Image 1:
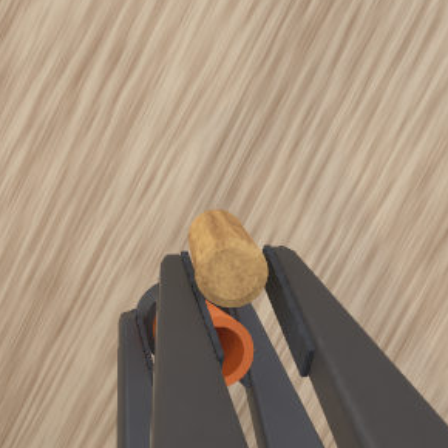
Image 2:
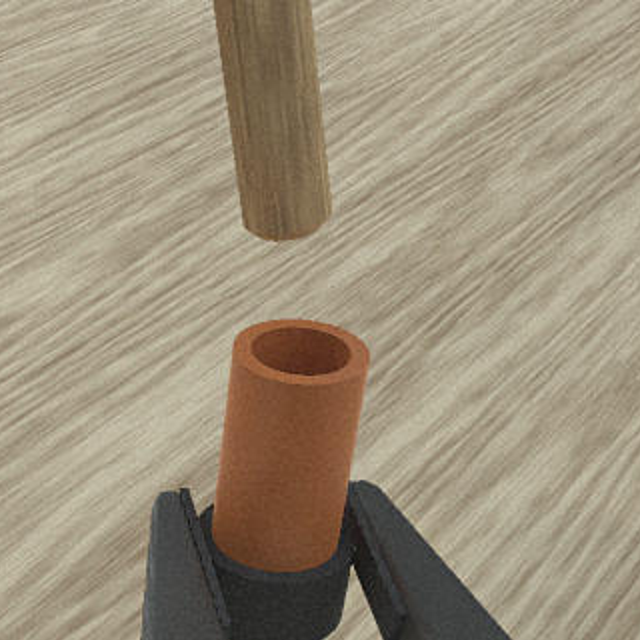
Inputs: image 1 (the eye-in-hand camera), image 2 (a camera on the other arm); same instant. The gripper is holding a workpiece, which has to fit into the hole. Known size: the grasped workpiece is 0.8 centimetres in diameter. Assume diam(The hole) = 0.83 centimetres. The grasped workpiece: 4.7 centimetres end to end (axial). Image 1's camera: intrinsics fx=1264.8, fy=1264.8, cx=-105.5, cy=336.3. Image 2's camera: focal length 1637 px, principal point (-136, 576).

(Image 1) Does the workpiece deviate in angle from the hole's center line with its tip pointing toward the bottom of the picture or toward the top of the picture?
Down
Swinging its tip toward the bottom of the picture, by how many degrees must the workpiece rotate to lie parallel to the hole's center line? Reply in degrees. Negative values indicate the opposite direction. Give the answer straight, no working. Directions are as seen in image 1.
-2
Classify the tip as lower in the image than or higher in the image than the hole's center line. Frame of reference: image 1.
Higher
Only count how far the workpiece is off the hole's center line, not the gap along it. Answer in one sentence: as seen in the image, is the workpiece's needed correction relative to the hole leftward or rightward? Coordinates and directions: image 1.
Its needed correction is rightward.
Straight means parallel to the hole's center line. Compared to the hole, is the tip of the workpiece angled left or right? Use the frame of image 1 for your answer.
Right.
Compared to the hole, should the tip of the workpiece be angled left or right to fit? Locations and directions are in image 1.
Left.
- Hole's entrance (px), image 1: (217, 352)
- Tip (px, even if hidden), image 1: (215, 235)
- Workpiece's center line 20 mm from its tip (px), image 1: (221, 249)
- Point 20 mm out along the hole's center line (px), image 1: (256, 385)
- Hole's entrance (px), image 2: (301, 350)
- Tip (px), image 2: (288, 228)
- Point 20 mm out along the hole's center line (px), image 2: (334, 121)
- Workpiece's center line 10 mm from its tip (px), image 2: (276, 123)
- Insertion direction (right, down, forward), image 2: [0.03, 0.80, 0.60]
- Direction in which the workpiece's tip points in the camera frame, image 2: [0.24, 0.82, 0.51]
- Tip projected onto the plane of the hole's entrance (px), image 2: (285, 253)
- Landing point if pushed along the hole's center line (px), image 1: (211, 233)
